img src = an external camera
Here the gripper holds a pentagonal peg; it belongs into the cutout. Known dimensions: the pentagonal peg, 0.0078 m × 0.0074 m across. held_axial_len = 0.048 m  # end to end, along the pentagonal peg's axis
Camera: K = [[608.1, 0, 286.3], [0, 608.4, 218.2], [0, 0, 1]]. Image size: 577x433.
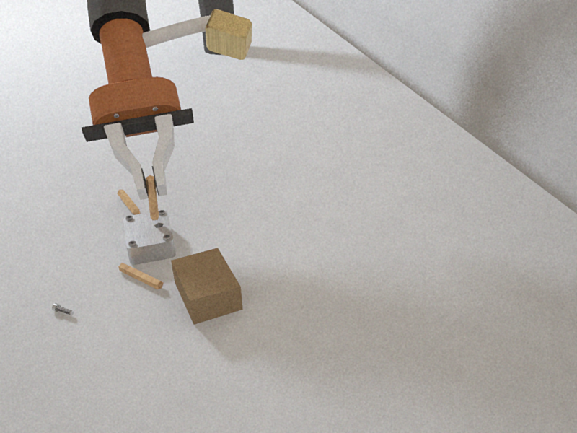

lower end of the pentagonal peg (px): (154, 218)
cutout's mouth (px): (158, 225)
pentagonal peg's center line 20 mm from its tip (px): (153, 201)
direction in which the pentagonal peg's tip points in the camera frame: [-0.06, 0.74, 0.67]
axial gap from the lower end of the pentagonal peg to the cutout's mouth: 5.0 mm
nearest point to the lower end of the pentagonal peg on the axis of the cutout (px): (158, 220)
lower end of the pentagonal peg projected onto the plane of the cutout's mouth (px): (155, 222)

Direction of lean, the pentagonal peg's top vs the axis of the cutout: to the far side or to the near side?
near side

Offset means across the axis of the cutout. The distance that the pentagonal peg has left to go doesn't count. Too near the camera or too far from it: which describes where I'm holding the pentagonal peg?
Too far from it.

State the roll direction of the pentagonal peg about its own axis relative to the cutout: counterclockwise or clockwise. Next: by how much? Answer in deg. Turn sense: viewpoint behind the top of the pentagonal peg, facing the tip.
Hard to tell from this view: probably between 21° clockwise and 30° counterclockwise. I'd look again from closer, or from another side.
